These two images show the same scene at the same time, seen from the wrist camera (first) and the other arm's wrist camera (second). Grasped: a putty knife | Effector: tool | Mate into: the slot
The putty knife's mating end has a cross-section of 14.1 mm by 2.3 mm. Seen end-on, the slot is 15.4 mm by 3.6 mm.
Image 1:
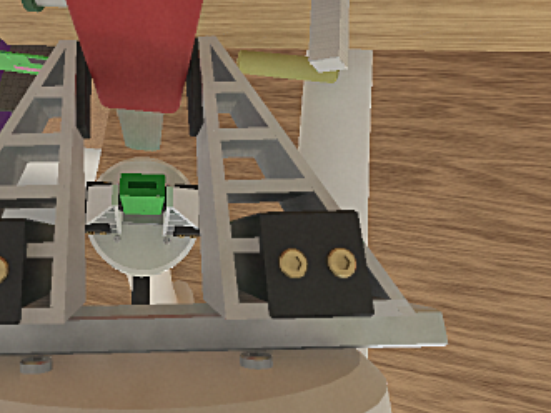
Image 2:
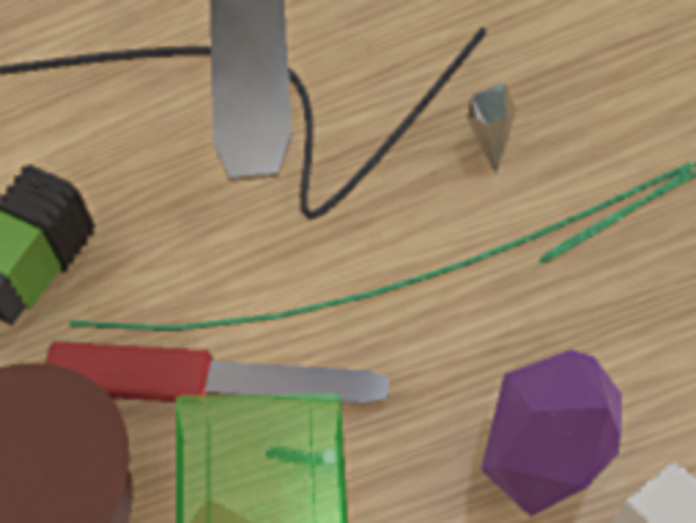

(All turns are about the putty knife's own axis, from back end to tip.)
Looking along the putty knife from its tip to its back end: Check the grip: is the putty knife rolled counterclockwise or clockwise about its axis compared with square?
counterclockwise
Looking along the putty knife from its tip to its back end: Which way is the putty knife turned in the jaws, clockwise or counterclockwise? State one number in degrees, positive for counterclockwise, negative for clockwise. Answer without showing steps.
7
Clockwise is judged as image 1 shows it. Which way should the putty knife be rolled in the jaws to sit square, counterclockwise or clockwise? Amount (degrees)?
7° counterclockwise
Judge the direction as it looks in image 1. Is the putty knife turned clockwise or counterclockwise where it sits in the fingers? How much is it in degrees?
7° clockwise
